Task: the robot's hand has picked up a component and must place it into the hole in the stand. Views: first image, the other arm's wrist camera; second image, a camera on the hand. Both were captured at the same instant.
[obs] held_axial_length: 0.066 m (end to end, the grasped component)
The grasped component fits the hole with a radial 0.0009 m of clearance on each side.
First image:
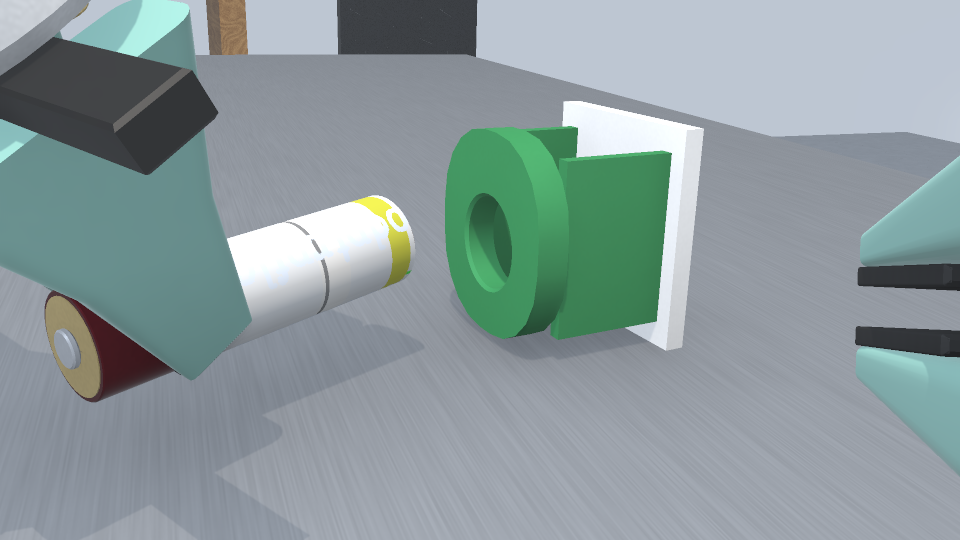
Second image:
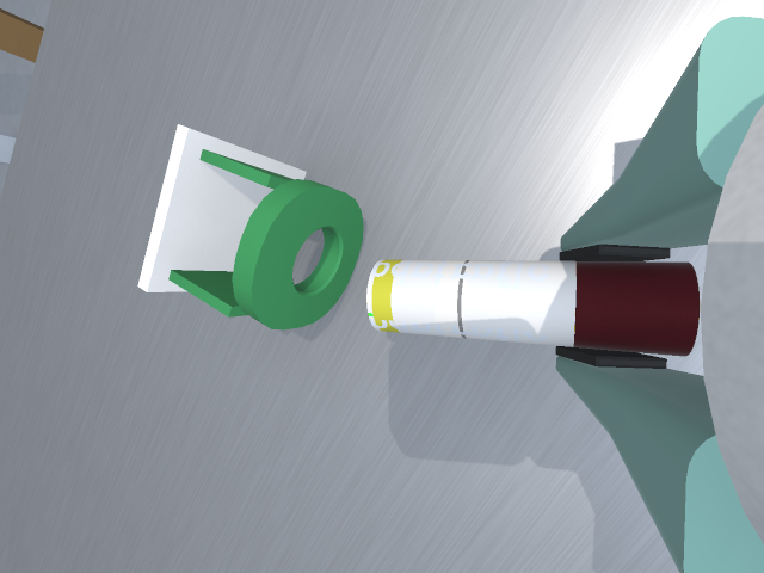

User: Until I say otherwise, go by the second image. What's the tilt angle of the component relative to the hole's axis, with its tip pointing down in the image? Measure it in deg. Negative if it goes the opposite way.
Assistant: 21
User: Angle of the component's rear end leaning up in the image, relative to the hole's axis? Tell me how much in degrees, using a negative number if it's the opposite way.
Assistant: 21
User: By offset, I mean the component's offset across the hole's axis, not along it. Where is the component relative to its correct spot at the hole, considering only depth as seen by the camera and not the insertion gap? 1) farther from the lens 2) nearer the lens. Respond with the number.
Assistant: 2
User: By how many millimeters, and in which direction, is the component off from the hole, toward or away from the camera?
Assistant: 3.4 mm toward the camera
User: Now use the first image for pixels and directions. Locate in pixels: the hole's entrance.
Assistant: [487, 242]
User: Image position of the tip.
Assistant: [384, 239]
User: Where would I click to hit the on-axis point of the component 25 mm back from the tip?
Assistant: [284, 273]
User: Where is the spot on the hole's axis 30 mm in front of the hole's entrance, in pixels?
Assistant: [355, 259]
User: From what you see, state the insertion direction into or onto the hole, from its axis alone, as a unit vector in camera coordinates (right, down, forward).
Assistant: [0.88, -0.12, 0.45]
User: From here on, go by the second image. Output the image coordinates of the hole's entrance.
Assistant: [319, 262]
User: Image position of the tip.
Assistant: [380, 295]
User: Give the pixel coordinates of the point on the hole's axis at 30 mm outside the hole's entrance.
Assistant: [407, 304]
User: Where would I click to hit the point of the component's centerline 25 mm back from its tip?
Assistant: [479, 299]
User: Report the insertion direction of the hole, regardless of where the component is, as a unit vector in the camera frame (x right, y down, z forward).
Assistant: [-0.82, -0.39, 0.42]
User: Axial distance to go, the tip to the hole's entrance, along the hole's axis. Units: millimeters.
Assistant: 23.6 mm
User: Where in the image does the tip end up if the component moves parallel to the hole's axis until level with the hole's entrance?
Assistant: [311, 261]
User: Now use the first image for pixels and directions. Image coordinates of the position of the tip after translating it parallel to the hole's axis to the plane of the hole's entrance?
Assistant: [487, 227]
